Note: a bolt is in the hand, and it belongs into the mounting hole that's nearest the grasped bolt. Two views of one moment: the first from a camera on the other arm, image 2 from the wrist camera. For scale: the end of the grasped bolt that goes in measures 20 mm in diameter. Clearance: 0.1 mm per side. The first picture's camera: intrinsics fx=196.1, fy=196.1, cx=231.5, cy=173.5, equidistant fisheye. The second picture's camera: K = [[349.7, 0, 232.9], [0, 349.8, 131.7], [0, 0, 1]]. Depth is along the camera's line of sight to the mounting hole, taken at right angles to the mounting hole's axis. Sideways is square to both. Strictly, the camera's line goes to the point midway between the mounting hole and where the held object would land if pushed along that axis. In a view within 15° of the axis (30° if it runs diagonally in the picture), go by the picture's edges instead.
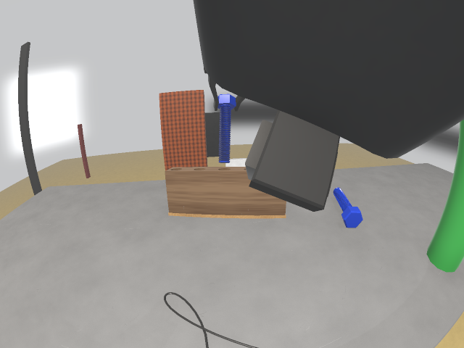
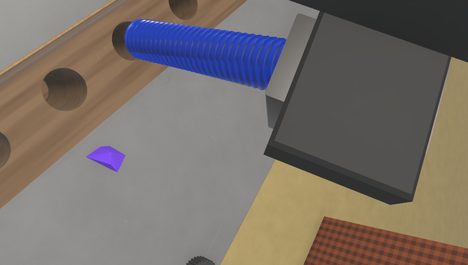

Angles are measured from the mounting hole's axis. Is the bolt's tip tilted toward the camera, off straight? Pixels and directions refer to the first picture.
Yes.
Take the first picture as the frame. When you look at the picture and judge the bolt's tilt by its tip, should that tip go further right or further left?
The tip should go further right.
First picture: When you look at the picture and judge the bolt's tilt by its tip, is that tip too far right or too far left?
The tip is too far left.
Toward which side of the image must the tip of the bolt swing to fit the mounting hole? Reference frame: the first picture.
Right
